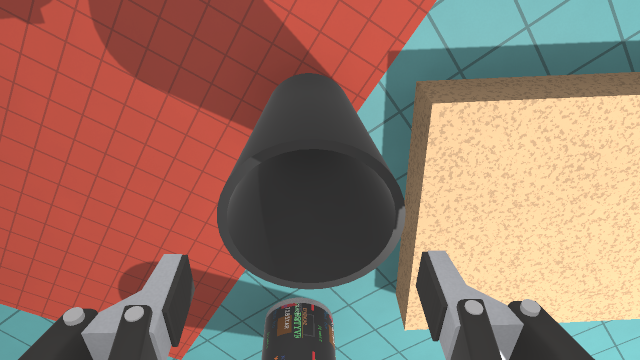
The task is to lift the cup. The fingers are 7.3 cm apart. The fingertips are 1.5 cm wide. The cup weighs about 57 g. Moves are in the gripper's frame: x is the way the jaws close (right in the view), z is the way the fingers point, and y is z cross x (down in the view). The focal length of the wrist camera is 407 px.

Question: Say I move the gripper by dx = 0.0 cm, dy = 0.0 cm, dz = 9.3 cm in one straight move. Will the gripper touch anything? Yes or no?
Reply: Yes

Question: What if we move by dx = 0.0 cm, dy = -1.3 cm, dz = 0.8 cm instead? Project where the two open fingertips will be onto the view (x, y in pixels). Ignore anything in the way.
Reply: (191, 224) and (418, 222)

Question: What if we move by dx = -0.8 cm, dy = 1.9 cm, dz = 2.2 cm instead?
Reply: (192, 265) and (378, 263)
